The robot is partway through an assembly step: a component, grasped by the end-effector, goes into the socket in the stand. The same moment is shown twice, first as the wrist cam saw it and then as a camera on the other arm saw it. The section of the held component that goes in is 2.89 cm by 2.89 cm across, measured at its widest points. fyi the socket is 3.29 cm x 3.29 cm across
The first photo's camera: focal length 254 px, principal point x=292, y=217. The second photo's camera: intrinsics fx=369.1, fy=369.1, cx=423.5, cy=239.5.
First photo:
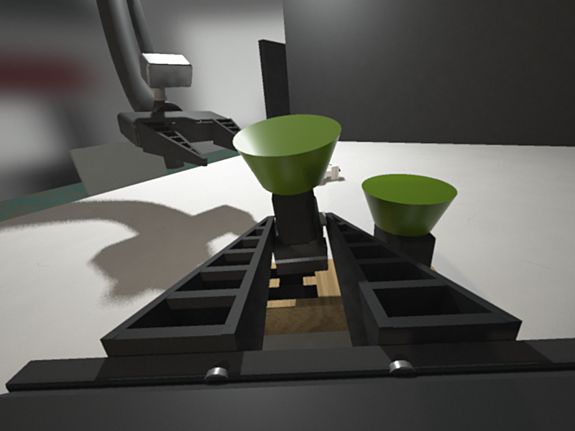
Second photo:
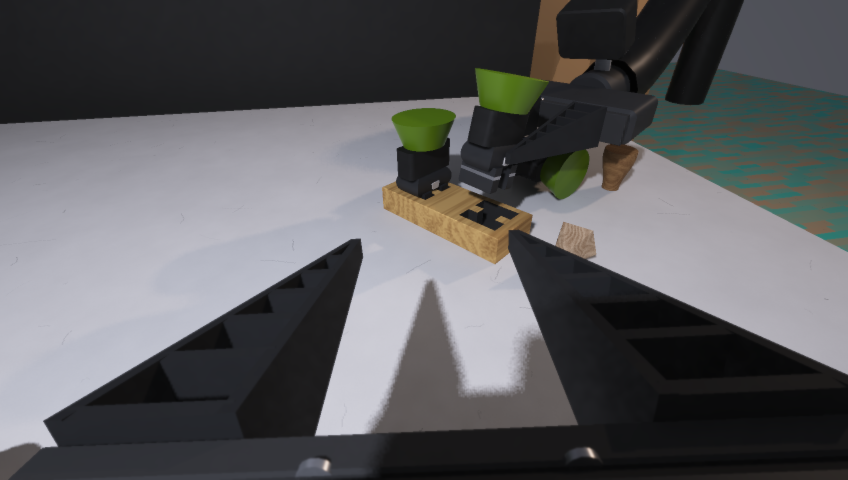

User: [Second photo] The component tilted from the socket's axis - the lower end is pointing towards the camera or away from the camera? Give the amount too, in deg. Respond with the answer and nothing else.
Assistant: 9° towards

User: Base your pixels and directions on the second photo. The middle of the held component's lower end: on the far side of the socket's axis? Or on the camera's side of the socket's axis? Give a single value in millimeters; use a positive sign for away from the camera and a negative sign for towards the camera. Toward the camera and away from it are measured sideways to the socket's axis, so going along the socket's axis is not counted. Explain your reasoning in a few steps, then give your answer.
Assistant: The second photo: lower end at x=484, y=184, socket at x=489, y=214
The first photo: lower end at x=301, y=255, socket at x=291, y=281
Let g be the gap along the axis, d the offset away from the second photo's camera, and s the offset to the right in the second photo
s ≈ -5.6 mm
In the second photo it looks 21.6 mm out along the axis: 0.87 g + 0.5 d + 0.01 s = 21.6
In the first photo it looks 14.9 mm out along the axis: 0.78 g - 0.54 d - 0.3 s = 14.9
Solving: g = 21.3 mm, d = 6.3 mm
=> 6.3

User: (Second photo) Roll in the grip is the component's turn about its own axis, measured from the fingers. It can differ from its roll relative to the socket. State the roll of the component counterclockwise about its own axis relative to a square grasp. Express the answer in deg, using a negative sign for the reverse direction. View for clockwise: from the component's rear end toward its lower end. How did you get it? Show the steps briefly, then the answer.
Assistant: Across its lower end, its midline runs from x=470, y=178 to x=499, y=191
Square in the fingers, that would run from x=470, y=178 to x=499, y=191
So it's rolled about 0°
=> 0

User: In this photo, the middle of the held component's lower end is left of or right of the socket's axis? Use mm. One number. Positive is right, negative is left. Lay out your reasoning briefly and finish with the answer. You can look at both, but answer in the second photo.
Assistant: Lower end at x=484, y=184, socket at x=489, y=214
Gap along the axis ≈ 21.3 mm
Pushed straight in, it lands at x=482, y=209
Its miss has a component of 7.4 px left
Scale that way ≈ 1.31 px/mm
Offset = 7.4 / 1.31 = 5.6 mm
=> -5.6

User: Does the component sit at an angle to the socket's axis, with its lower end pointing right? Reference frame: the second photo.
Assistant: No

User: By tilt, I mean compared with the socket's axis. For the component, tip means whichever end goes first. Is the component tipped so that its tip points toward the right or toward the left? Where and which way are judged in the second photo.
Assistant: Its tip points toward the left.

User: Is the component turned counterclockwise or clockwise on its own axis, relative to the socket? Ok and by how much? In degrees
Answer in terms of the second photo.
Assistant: 0°
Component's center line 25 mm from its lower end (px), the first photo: x=298, y=223
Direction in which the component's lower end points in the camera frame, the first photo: [0.11, 0.80, 0.59]
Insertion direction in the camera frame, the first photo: [0.07, 0.91, 0.41]
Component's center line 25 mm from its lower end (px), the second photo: x=492, y=151
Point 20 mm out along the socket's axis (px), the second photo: x=491, y=190
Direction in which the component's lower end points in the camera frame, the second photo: [-0.16, 0.88, 0.46]
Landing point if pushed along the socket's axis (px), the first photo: x=303, y=283
